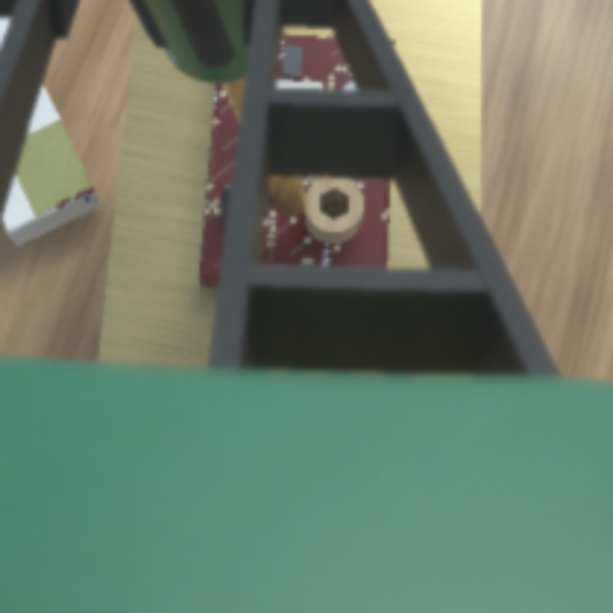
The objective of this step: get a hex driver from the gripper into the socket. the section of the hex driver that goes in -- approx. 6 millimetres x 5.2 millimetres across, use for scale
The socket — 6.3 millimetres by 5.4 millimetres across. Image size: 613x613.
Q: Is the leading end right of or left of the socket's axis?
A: left
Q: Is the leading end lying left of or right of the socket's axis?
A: left
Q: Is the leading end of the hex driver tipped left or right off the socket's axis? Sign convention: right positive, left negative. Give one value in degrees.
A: 7
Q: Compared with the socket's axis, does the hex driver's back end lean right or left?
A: left
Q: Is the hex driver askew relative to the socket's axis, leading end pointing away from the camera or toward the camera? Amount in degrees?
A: 0 degrees
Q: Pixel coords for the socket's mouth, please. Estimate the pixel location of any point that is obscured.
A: [334, 203]
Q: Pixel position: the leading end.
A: [292, 203]
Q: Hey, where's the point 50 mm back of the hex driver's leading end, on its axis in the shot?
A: [252, 103]
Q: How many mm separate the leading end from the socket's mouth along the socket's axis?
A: 0.4 mm
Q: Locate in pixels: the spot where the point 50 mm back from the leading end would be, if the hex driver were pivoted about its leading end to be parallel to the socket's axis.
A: [292, 101]
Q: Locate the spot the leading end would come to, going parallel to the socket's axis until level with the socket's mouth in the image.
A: [292, 203]
